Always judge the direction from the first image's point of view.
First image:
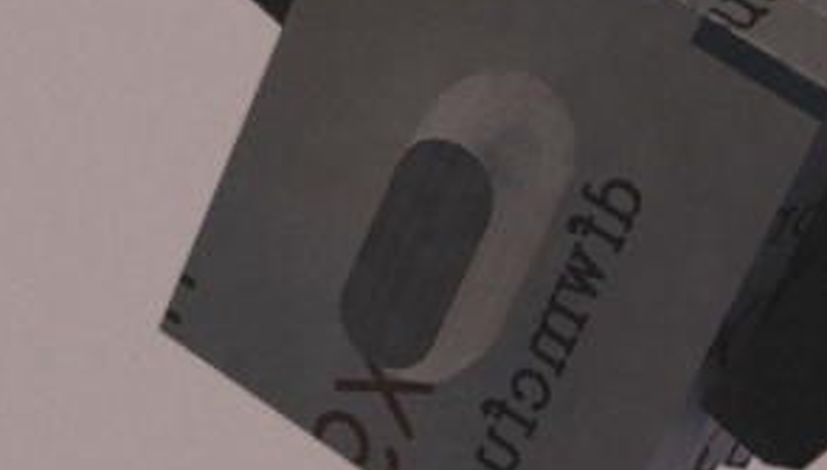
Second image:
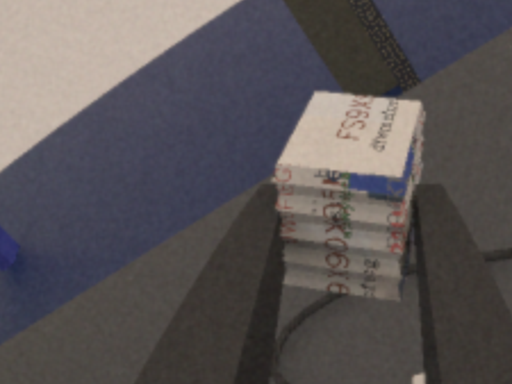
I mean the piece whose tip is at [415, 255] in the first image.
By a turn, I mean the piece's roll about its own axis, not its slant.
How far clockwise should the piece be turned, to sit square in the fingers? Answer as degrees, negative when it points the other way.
11
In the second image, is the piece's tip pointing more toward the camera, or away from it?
Away
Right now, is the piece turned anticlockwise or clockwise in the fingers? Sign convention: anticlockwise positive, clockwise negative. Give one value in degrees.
11
